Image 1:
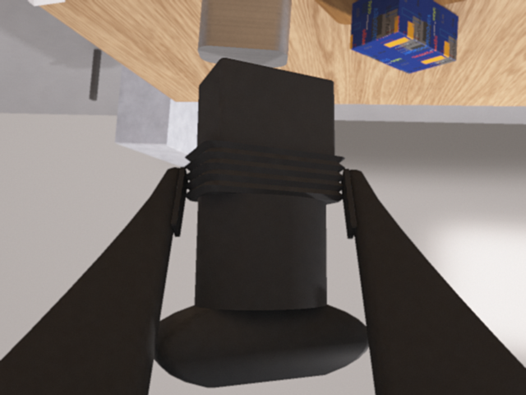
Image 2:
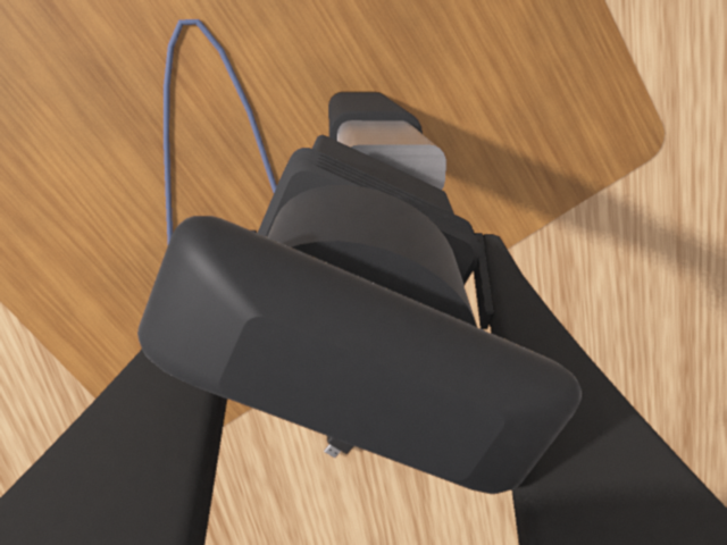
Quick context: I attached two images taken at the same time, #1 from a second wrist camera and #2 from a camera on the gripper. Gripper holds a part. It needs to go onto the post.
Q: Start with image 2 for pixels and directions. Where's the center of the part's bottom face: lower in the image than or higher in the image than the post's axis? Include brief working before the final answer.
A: Leading end at (366, 201), post at (393, 172)
Gap along the axis ≈ 7.8 mm
Pushed straight on, it lands at (364, 193)
Its miss has a component of 21.2 px down in the image
Scale that way ≈ 4.64 px/mm
Offset = 21.2 / 4.64 = 4.6 mm
Answer: Lower
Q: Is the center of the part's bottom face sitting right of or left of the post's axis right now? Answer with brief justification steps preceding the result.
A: Leading end at (366, 201), post at (393, 172)
Gap along the axis ≈ 7.8 mm
Pushed straight on, it lands at (364, 193)
Its miss has a component of 29.1 px left
Scale that way ≈ 4.67 px/mm
Offset = 29.1 / 4.67 = 6.2 mm
Answer: Left
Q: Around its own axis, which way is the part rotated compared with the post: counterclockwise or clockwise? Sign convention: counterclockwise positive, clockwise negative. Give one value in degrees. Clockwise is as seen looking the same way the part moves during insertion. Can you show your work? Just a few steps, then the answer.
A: Across its leading end, its midline runs from (301, 172) to (428, 230)
Matched to the post, that would run from (295, 201) to (436, 202)
So it's rolled about 25° clockwise
Answer: -25
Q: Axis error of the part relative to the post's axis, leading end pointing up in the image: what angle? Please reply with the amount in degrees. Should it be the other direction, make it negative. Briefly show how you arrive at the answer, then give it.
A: Leading end at (366, 201)
50 mm back along its center line: (364, 323)
If it were straight, that would be at (389, 293)
The difference has a component of 30.5 px down in the image
At about 7.34 px/mm, that's 30.5 / 7.34 = 4.2 mm
Its back end leans asin(4.2 / 50) = 5° that way, so its leading end points up in the image
Answer: +5
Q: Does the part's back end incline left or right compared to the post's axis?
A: Left
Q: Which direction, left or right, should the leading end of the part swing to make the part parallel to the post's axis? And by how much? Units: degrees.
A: 4 degrees left
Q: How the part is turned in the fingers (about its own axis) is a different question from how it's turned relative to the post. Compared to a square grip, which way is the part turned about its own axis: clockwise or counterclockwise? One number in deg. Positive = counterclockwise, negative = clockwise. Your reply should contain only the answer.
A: -25
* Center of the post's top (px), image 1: (243, 57)
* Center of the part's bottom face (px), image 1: (265, 83)
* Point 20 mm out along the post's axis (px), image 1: (237, 135)
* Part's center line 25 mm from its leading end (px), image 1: (264, 186)
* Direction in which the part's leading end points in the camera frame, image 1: [0.01, -0.99, 0.14]
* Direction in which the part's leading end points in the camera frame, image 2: [0.01, -0.41, 0.91]
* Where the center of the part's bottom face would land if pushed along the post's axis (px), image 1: (267, 51)
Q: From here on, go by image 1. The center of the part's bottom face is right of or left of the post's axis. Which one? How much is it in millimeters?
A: 6.0 mm right
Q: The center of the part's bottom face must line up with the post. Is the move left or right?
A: Left
